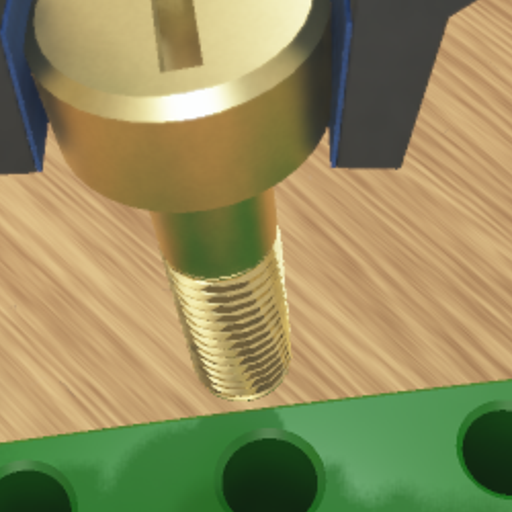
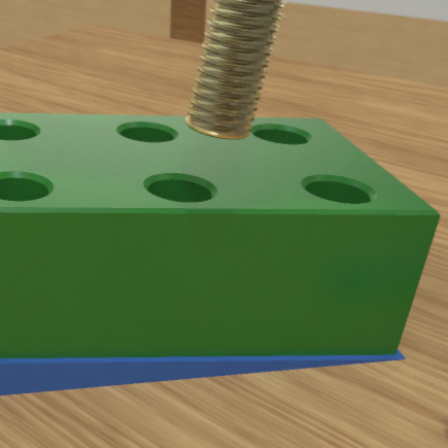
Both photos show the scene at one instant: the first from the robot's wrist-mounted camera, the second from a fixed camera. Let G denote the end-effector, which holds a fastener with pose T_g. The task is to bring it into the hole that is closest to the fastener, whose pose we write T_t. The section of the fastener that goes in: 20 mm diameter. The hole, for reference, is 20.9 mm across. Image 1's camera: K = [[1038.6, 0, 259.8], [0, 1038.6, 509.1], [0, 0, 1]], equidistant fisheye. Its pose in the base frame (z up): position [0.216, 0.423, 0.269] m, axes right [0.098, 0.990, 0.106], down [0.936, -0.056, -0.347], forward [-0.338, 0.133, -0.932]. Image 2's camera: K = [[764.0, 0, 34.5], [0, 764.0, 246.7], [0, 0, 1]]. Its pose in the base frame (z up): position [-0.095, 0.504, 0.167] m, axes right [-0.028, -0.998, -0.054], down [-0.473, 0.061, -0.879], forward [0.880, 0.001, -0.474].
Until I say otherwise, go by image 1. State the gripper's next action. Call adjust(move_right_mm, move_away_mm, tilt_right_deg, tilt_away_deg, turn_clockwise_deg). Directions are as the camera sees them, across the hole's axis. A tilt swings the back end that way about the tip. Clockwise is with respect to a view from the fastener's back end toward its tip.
adjust(6.1, -15.4, 5, 0, 0)

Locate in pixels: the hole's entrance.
(269, 479)

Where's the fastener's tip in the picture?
(242, 359)

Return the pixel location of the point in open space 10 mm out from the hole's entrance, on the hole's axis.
(270, 461)

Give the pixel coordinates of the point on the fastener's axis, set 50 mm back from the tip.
(213, 212)

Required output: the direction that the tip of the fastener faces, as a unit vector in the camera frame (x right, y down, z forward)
[0.08, 0.33, 0.94]

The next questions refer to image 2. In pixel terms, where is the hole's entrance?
(180, 187)

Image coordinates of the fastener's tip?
(217, 128)

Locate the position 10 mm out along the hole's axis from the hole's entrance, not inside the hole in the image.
(184, 158)

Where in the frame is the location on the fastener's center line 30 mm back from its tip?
(242, 25)

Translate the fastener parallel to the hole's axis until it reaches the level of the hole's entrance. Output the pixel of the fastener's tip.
(204, 208)

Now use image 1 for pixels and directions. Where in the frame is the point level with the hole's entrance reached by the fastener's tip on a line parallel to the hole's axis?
(243, 413)

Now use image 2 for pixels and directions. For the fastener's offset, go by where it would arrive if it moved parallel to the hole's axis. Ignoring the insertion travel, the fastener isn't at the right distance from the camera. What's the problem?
It's too close to the camera.

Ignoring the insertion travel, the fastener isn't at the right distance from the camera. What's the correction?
Move it farther from the camera.
